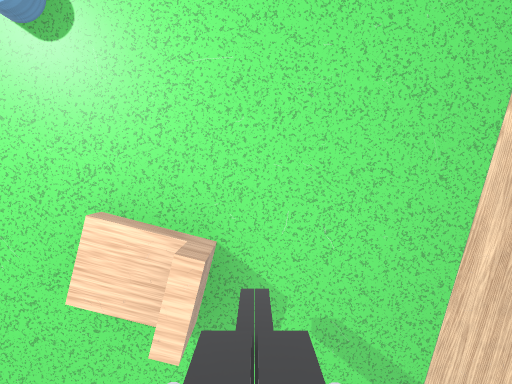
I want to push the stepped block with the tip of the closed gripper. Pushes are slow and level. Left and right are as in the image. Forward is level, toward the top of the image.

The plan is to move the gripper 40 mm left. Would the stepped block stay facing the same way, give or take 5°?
Yes.

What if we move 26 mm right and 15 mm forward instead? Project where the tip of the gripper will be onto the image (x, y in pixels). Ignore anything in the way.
(305, 268)

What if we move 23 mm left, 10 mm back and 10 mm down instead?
(211, 308)

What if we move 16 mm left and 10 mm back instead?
(223, 316)
